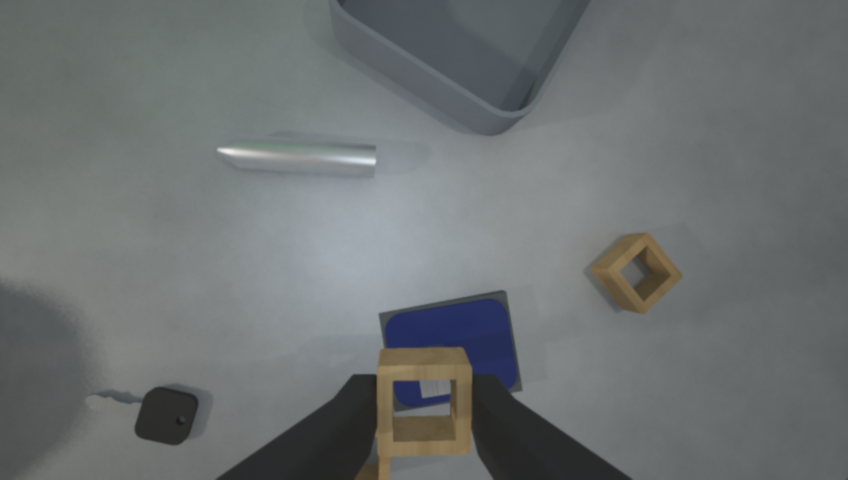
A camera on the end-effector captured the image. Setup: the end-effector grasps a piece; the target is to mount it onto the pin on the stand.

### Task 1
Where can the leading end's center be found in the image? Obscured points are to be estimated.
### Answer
(421, 388)
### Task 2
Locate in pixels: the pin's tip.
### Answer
(434, 380)
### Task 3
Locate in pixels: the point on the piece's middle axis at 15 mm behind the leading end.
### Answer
(424, 409)
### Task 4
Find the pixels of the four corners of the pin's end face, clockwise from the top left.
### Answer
(417, 368), (447, 363), (451, 393), (422, 398)
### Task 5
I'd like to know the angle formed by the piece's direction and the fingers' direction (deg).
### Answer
6.2 degrees
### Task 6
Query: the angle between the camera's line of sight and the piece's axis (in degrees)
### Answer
24.4 degrees
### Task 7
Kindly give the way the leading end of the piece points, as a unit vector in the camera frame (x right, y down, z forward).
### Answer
[-0.06, -0.09, 0.99]
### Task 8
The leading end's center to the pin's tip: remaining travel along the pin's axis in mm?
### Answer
23 mm
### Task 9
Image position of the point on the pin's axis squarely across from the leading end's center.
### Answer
(436, 402)
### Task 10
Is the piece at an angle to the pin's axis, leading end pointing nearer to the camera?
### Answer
yes
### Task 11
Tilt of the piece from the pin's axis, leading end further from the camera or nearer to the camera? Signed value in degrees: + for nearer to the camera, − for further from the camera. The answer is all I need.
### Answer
5.3
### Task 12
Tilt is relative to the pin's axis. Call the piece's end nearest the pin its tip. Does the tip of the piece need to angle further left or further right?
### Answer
Further right
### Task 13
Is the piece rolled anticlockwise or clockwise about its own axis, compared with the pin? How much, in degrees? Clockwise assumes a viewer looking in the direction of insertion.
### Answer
clockwise, 9.4 degrees
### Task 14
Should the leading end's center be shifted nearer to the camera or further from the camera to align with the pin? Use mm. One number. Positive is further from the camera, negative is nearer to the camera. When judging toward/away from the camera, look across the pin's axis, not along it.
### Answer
5
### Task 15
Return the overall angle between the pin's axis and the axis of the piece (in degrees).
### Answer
6.2 degrees
